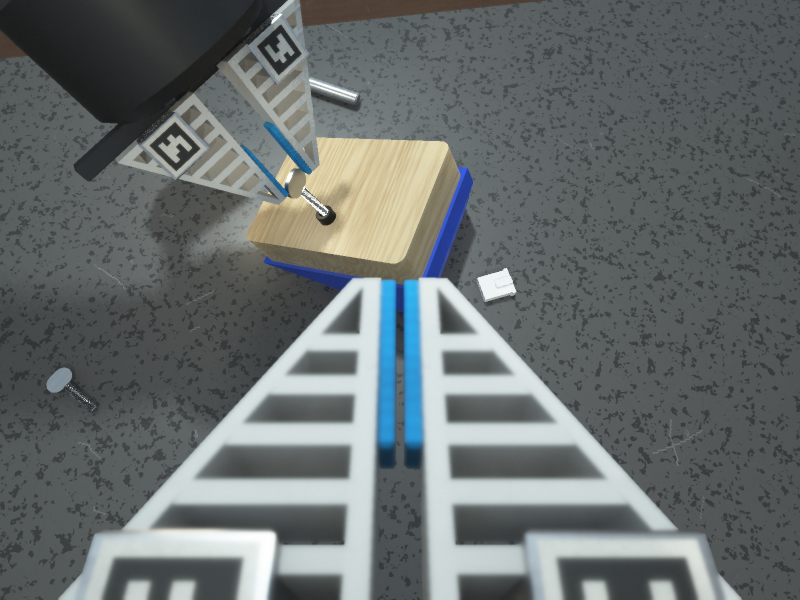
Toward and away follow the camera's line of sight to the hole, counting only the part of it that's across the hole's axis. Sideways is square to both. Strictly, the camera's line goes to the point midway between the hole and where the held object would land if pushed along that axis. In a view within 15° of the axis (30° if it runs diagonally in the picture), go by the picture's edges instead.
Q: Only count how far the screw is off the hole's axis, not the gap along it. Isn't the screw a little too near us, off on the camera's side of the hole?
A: Yes
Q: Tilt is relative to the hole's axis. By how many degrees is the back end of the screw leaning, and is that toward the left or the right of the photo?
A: 4.0°, toward the left.
